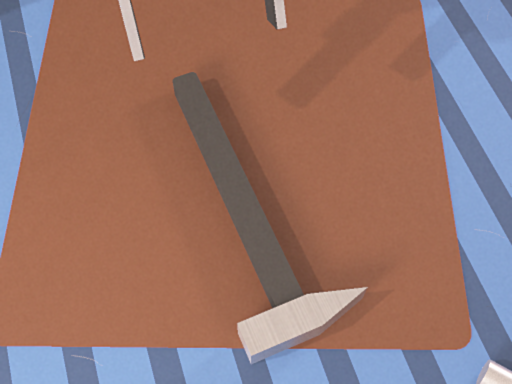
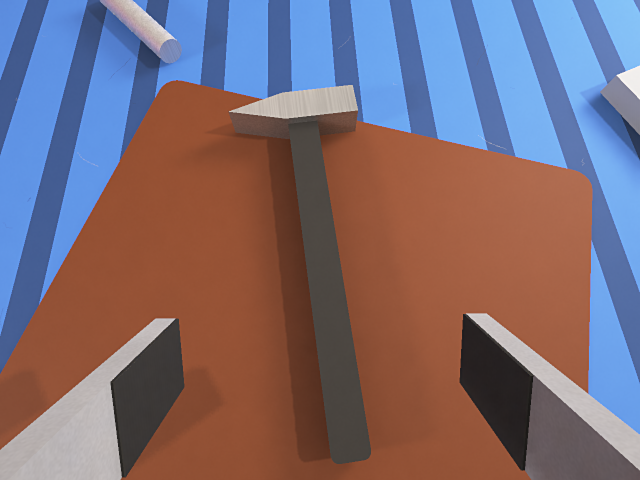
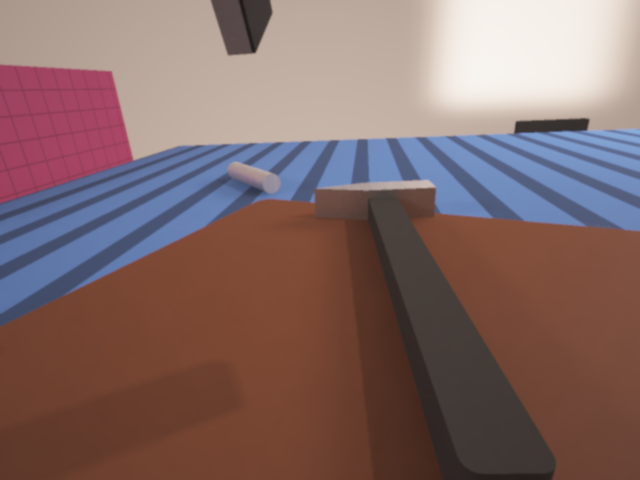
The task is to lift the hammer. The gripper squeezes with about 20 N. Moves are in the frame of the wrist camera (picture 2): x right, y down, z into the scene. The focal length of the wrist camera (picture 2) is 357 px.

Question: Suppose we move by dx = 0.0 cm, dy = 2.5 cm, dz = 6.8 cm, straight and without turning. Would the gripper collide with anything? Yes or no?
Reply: No

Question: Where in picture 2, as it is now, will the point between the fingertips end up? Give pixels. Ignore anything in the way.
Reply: (321, 359)

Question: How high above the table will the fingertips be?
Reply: 3.5 cm

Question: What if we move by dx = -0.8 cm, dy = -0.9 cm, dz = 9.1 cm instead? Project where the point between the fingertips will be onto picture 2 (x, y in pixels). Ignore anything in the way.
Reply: (306, 284)

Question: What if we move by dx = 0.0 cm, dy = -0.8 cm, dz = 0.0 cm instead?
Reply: (321, 325)
